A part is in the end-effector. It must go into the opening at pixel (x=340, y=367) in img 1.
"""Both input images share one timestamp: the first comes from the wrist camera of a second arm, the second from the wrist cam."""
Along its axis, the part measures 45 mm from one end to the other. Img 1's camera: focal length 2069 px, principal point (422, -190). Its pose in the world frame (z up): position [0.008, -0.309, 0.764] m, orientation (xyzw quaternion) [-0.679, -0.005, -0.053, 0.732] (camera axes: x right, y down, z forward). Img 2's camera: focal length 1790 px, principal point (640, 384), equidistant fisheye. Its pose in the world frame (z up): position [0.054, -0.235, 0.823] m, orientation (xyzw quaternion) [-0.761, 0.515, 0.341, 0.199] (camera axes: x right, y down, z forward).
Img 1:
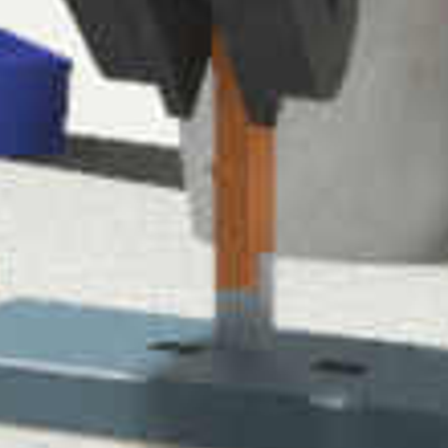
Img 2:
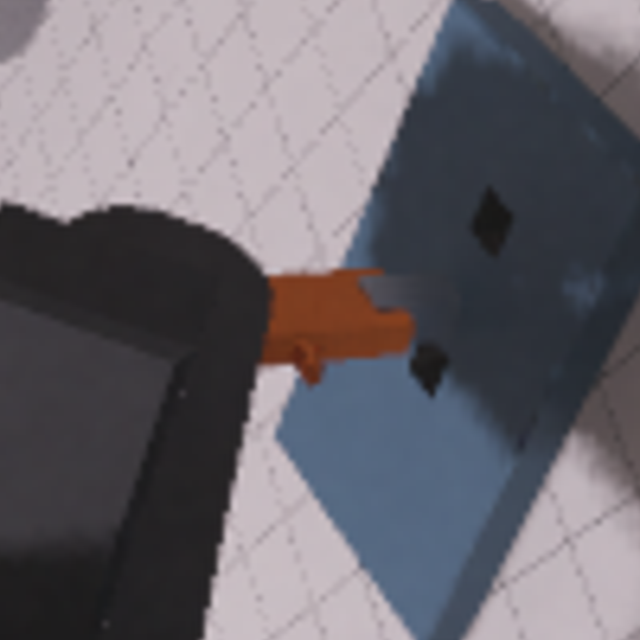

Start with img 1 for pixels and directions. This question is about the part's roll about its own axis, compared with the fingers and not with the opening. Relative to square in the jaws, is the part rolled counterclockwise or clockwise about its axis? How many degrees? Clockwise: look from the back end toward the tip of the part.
Unclear from this view: probably between 13° clockwise and 27° counterclockwise. I'd look again from closer, or from another side.
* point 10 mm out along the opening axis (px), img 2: (394, 222)
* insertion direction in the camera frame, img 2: [0.72, -0.05, 0.69]
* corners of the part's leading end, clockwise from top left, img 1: (214, 351), (229, 347), (274, 347), (260, 352)

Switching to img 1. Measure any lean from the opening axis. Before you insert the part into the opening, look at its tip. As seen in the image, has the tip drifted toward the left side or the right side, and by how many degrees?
The right side, 5 degrees
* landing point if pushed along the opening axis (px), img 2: (452, 305)
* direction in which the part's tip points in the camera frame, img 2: [0.80, -0.09, 0.59]
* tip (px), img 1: (244, 349)
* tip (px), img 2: (447, 306)
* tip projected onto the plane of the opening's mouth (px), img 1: (244, 355)
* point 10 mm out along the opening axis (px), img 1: (349, 252)
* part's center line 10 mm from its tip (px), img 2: (343, 314)
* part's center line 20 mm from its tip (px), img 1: (245, 121)
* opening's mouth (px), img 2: (491, 223)

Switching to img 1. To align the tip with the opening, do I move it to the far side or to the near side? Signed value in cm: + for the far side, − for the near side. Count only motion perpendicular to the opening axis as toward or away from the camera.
-0.25

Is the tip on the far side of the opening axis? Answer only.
yes

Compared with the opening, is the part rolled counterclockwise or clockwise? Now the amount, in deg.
Can't tell exactly from this view: somewhere between 35° clockwise and 5° counterclockwise. I'd look again from closer, or from another side.
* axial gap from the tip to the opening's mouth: 0.05 cm

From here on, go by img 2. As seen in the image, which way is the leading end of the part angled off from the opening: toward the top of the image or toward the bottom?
top

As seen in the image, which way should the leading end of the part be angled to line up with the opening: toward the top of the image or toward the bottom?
bottom
